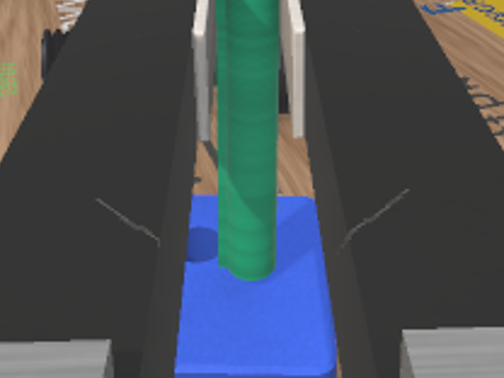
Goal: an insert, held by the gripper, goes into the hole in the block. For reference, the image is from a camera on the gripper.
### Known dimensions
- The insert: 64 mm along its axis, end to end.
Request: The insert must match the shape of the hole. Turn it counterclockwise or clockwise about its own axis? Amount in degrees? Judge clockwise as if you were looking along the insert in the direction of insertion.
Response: clockwise, 2°

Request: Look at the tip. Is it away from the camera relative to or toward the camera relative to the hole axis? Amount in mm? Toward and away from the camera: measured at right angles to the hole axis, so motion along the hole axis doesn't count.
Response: toward, 6 mm

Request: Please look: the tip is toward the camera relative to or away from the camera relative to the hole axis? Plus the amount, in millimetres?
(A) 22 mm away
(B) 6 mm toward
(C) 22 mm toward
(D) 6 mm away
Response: B

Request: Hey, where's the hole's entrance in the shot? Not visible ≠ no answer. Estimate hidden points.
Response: (197, 244)

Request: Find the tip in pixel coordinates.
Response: (251, 263)

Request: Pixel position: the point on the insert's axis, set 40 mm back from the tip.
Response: (252, 24)

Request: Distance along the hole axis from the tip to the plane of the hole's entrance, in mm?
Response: 1 mm

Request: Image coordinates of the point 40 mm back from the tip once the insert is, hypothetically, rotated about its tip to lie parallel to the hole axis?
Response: (252, 23)

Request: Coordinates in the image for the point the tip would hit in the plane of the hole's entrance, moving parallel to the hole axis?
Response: (251, 270)

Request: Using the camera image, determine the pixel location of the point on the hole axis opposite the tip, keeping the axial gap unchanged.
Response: (197, 236)

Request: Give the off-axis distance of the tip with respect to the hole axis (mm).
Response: 11 mm
